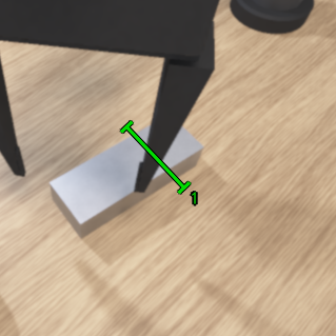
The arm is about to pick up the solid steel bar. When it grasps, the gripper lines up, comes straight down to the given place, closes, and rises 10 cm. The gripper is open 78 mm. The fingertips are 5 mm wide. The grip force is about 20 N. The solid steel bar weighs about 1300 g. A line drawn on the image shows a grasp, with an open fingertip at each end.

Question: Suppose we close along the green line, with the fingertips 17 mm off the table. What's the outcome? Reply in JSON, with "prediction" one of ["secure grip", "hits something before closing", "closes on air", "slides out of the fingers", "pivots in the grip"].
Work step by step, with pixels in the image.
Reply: Open fingertips: (126, 126) and (184, 187)
Way in: clear.
The fingers overlap it by 12 mm from their tips.
Width at the pads: 44 mm
Once gripped, the pads press on it head-on.
Weight: about 1300 g
Center of mass: (127, 173), 29 mm horizontally from the middle of where it's gripped
That's more twist than the pads can resist.
Answer: {"prediction": "pivots in the grip"}
